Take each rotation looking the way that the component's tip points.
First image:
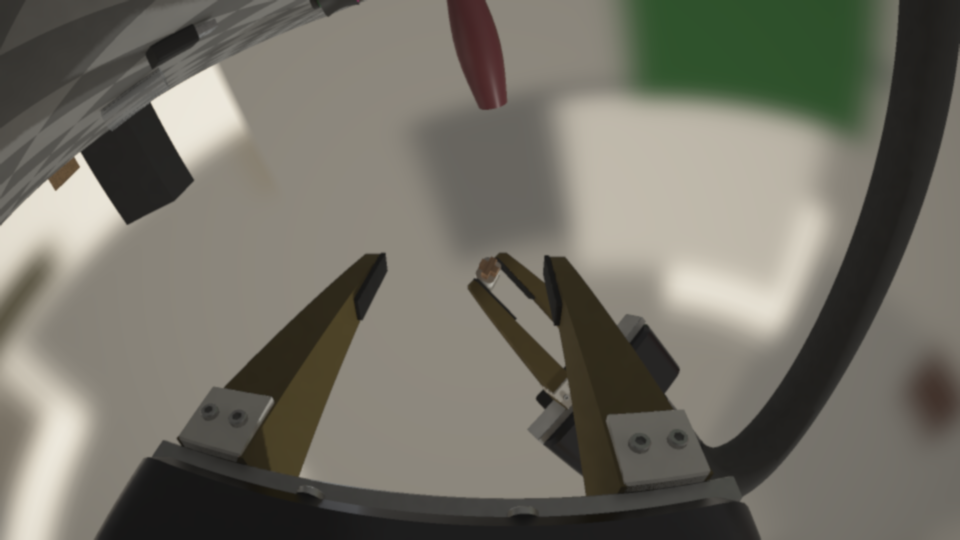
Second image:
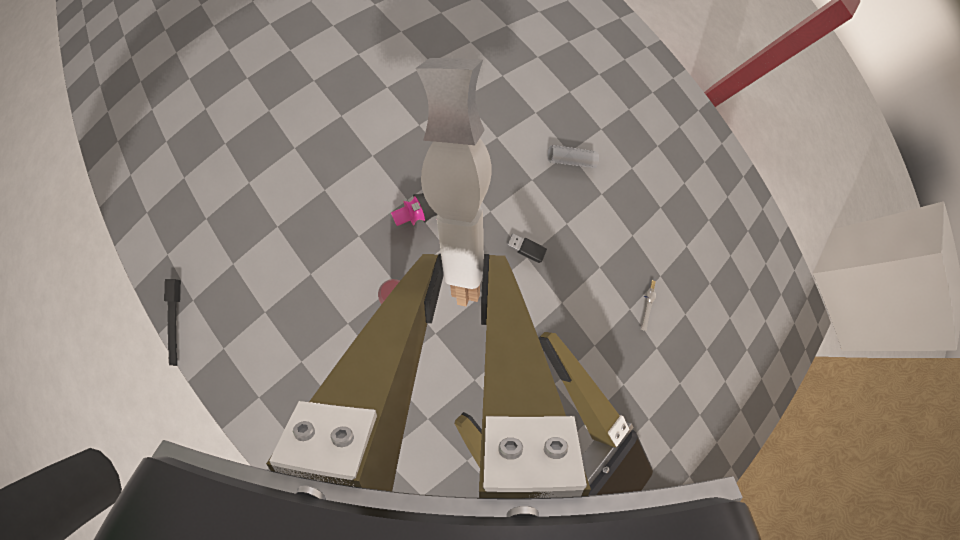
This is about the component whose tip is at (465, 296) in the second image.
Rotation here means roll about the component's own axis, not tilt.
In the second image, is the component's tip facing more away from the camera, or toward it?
away
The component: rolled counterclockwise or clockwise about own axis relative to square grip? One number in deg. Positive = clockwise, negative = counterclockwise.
14
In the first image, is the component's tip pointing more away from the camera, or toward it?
toward
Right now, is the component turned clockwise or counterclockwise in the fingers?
clockwise
